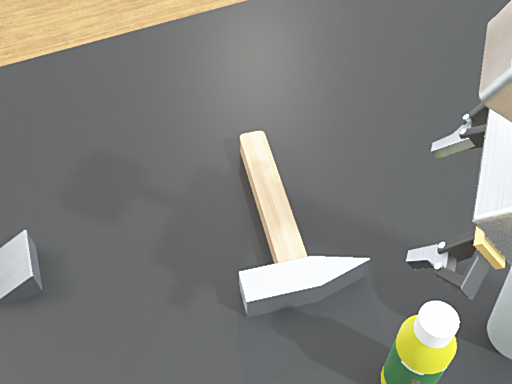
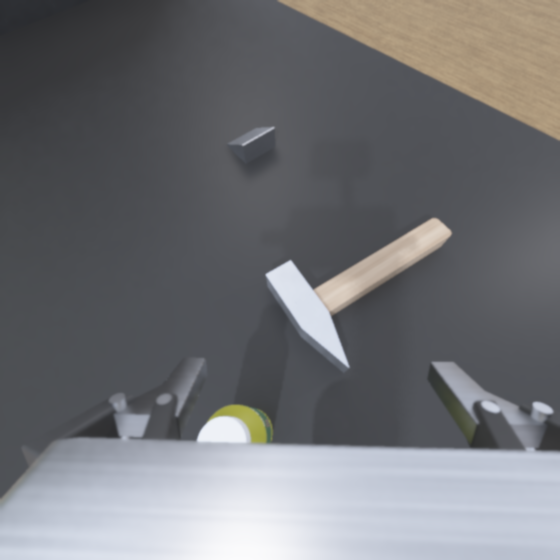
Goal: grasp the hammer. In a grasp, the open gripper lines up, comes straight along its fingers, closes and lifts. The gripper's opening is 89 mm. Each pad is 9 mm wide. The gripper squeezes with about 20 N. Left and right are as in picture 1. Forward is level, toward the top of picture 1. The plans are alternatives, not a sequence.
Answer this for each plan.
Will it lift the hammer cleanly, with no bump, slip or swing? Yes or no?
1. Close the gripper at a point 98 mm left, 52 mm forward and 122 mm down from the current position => No
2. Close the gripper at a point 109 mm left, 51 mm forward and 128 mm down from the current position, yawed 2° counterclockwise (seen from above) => No
